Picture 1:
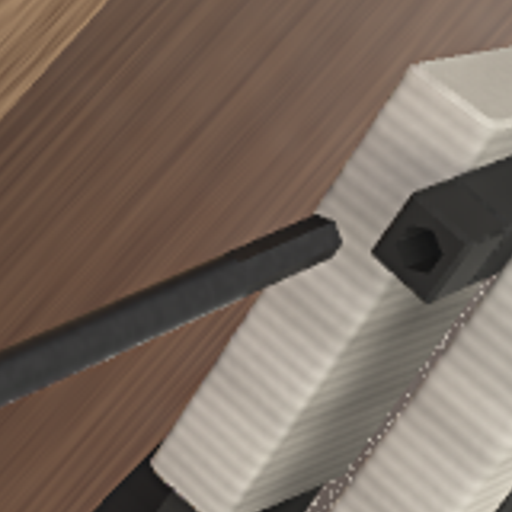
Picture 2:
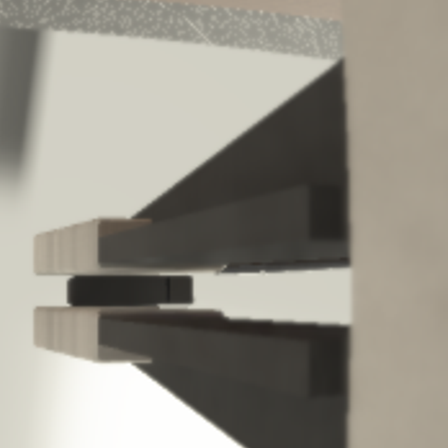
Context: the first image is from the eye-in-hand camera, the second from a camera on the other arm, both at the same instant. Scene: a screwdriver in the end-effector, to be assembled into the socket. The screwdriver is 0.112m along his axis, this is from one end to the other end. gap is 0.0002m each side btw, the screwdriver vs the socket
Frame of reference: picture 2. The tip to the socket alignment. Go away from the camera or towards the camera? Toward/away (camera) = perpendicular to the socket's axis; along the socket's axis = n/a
Away
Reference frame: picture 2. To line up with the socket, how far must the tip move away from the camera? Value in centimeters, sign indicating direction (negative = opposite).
0.08
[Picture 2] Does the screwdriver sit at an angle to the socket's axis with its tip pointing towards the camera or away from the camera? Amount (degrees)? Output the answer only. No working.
Away, 9 degrees
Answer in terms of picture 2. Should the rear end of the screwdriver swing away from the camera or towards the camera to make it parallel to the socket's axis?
Away
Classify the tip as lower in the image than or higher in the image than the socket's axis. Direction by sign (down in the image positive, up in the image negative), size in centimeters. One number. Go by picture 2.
-0.43
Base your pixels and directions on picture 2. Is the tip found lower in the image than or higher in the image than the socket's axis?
Higher
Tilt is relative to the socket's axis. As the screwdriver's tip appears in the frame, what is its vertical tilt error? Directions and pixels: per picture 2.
Tip tilted down
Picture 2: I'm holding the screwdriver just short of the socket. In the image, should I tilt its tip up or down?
Up
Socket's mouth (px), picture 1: [418, 249]
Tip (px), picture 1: [325, 235]
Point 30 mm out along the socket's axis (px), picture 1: [163, 353]
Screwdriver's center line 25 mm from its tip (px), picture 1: [68, 348]
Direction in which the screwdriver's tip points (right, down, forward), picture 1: [0.79, -0.28, 0.54]
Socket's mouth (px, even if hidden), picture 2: [189, 290]
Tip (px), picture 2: [215, 268]
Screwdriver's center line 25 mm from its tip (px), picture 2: [335, 261]
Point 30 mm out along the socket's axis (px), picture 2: [325, 289]
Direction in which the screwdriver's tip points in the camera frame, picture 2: [-1.00, 0.06, -0.02]
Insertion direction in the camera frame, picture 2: [-0.99, 0.01, -0.17]
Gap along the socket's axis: 0.52 cm
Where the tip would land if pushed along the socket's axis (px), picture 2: [190, 268]
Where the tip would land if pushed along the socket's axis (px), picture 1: [365, 219]
